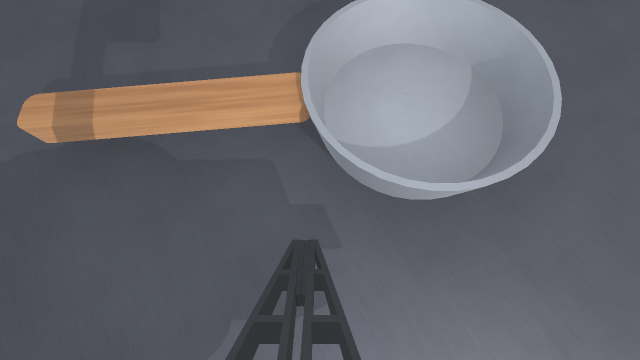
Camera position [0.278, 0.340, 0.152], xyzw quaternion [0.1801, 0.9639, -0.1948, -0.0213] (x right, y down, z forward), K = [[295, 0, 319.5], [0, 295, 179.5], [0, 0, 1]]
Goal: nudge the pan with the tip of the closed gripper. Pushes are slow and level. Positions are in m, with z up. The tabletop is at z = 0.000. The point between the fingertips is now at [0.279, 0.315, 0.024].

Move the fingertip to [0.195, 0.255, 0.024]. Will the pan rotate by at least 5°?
Yes.

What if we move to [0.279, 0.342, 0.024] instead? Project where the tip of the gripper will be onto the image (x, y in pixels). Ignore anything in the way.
[328, 309]

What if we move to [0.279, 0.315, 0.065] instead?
[295, 221]

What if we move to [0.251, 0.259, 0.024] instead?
[319, 122]

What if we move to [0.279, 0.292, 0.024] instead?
[288, 199]

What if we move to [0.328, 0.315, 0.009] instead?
[208, 290]

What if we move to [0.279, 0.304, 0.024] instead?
[296, 221]
